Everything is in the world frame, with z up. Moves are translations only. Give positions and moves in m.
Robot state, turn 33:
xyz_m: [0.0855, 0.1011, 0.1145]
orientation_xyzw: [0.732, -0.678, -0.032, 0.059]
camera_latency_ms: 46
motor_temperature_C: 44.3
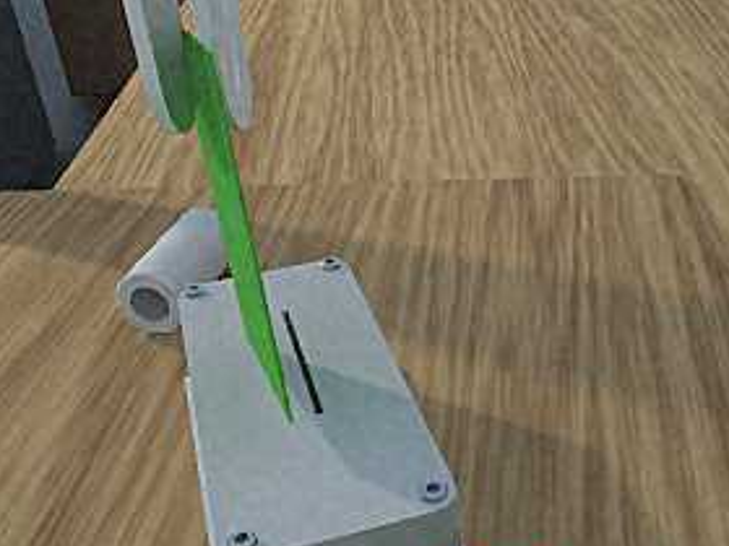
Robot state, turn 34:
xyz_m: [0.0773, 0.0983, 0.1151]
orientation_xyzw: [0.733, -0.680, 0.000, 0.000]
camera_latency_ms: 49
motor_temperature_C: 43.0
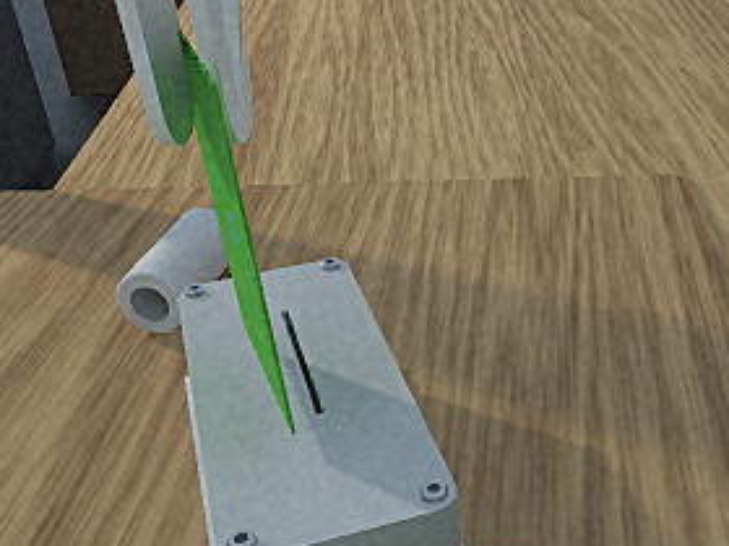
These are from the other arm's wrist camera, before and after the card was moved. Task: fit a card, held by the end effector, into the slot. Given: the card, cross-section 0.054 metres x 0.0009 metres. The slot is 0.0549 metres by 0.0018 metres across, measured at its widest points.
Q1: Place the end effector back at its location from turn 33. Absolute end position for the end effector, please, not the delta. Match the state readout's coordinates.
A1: [0.0855, 0.1011, 0.1145]
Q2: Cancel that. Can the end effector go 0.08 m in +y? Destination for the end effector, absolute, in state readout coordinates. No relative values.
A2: [0.0773, 0.1783, 0.1151]
